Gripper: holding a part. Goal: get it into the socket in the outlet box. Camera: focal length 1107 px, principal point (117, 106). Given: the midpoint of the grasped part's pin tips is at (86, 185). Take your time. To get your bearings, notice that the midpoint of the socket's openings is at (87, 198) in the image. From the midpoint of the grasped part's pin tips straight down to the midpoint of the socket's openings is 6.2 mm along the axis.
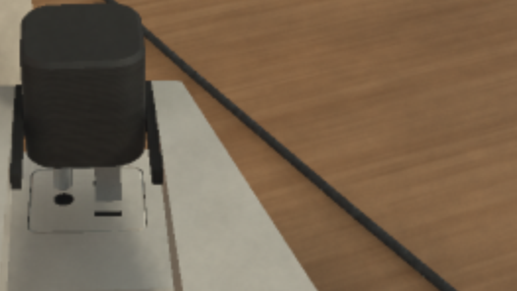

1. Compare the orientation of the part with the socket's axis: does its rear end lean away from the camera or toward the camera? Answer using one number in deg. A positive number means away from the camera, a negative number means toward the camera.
-1
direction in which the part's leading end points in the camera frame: [0.01, 0.84, 0.55]
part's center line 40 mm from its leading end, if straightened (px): (82, 43)
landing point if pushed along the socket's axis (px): (87, 205)
